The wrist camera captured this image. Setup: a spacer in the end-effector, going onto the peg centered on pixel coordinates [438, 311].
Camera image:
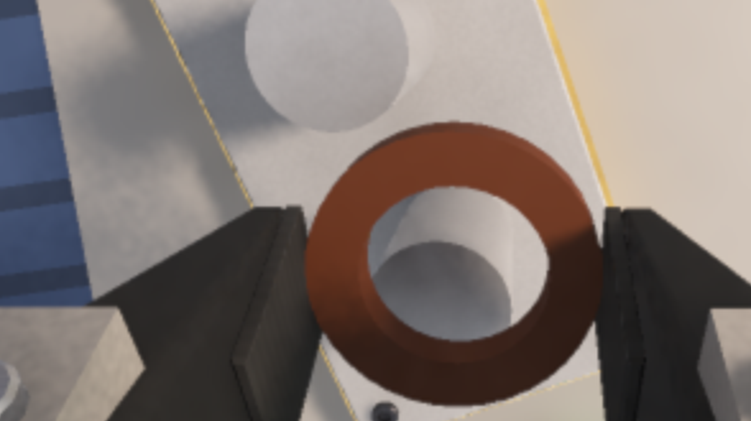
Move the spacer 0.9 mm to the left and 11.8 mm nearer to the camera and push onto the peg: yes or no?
No. That move goes the wrong way. Swing the spacer's tail end 3 degrees nearer to the camera, pivoting on its leading end. Move the spacer 0.9 mm to the left and 11.8 mm further from the camera. Then guide it straight on.
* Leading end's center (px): (458, 260)
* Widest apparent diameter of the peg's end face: 147 px
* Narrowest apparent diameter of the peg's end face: 135 px
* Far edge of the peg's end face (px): (423, 375)
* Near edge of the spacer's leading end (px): (490, 125)
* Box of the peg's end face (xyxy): [364, 241, 511, 377]
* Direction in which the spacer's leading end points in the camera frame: [-0.01, -0.35, 0.94]
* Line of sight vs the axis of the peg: 23 degrees
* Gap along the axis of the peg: 13.6 mm
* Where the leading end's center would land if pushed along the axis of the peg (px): (466, 224)
